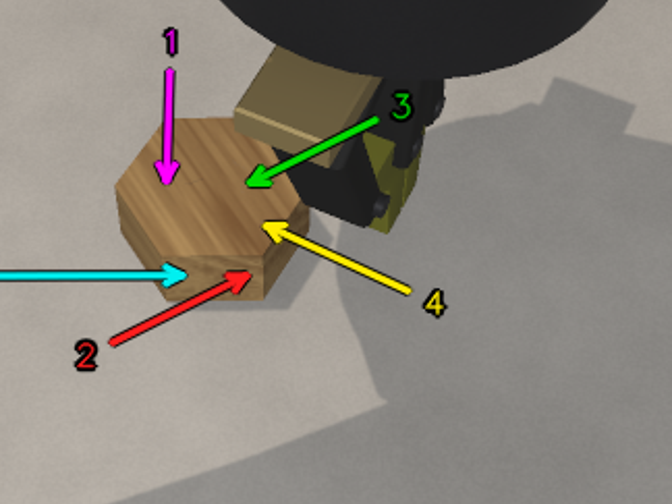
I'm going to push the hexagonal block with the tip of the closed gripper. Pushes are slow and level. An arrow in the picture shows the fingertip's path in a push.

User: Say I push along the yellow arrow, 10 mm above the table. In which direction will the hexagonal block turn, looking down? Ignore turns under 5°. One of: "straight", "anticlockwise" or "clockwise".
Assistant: straight
